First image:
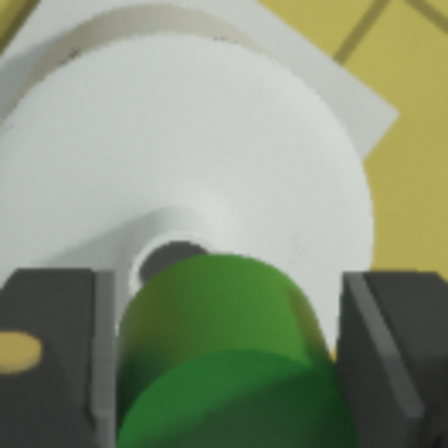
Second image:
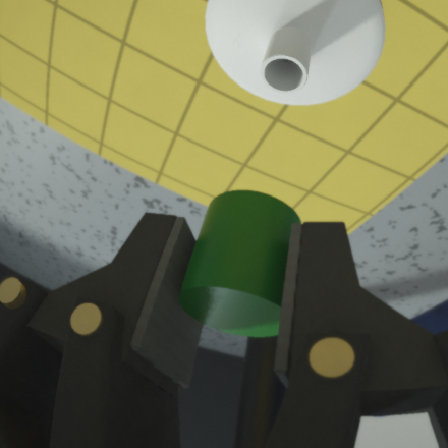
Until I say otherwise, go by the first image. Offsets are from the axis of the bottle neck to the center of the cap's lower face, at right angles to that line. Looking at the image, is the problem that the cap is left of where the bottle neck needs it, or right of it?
It's right of it.
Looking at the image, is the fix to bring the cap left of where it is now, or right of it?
The fix is to bring it left.
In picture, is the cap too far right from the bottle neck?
Yes
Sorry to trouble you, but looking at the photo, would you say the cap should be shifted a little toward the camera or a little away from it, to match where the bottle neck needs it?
away
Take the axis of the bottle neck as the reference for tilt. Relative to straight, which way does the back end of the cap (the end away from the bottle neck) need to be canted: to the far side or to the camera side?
Camera side
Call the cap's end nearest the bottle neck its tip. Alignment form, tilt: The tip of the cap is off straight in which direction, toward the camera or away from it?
The tip is off straight by 6° toward the camera.
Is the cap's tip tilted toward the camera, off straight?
Yes.
